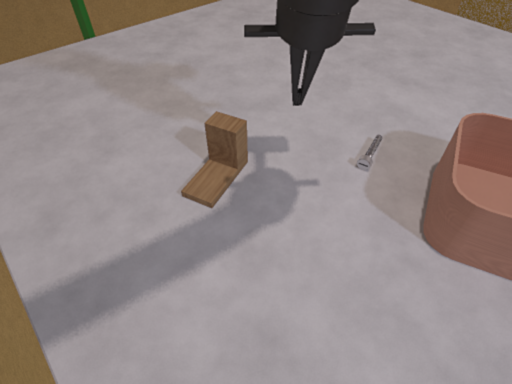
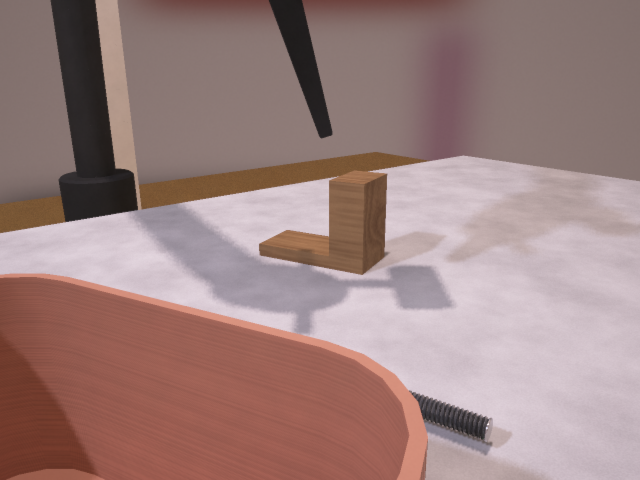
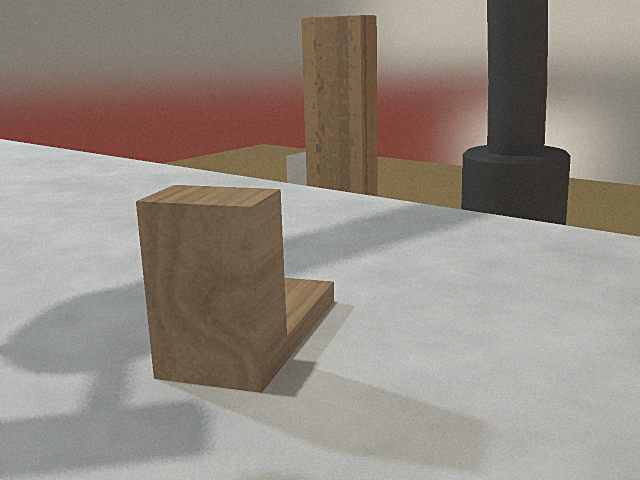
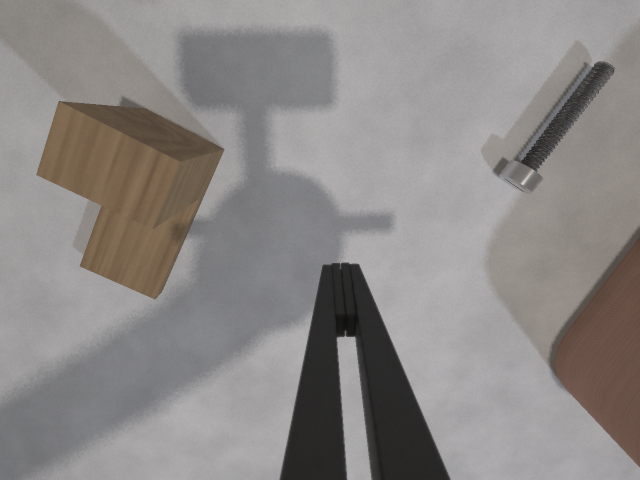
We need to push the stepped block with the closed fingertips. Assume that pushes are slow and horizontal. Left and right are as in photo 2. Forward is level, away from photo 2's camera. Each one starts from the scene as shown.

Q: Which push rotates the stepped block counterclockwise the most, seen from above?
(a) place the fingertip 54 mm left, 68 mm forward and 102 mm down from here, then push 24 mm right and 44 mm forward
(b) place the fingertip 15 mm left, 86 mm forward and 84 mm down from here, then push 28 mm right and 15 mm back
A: (b)

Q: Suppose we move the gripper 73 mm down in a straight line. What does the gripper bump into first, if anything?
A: Nothing

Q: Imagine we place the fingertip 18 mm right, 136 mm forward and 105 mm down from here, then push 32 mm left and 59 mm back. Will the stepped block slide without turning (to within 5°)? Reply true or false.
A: false

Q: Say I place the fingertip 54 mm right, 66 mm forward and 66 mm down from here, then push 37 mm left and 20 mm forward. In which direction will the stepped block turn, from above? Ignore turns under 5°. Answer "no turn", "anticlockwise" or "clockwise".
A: no turn

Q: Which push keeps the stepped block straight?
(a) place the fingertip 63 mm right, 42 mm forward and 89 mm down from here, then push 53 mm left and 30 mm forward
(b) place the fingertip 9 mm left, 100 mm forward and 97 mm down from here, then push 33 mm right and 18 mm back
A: (b)

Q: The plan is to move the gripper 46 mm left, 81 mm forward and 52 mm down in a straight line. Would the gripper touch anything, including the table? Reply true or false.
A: false

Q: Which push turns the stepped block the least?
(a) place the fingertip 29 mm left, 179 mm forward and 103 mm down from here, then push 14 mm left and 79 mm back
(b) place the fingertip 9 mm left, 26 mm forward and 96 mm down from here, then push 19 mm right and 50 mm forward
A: (b)

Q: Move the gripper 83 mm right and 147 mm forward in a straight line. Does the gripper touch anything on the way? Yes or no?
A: No
